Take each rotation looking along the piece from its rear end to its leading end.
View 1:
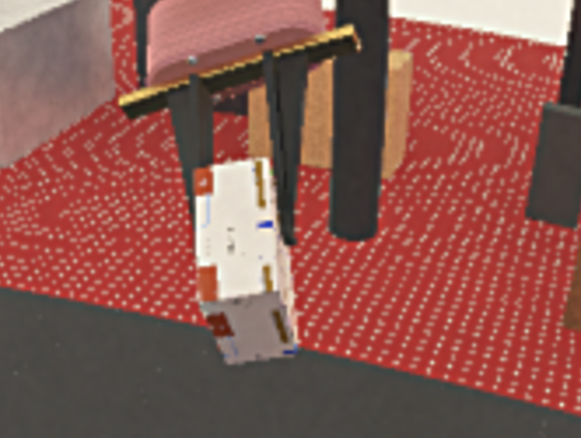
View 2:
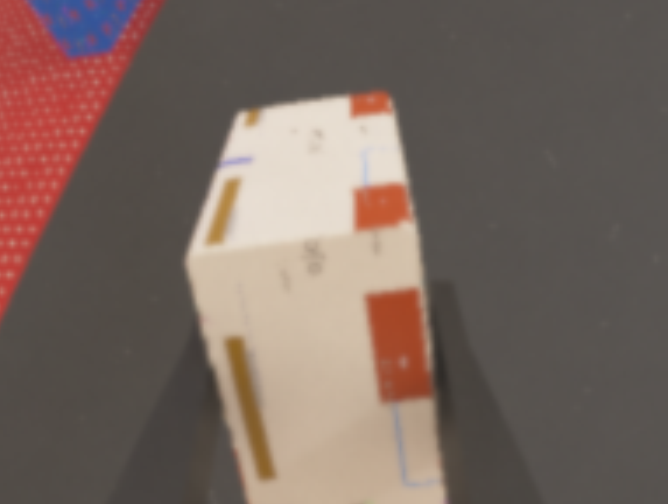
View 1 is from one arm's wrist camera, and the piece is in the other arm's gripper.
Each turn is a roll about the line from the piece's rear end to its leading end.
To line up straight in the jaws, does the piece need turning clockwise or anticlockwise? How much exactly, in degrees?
clockwise, 9.3°
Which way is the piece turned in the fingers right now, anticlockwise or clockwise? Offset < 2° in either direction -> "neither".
anticlockwise
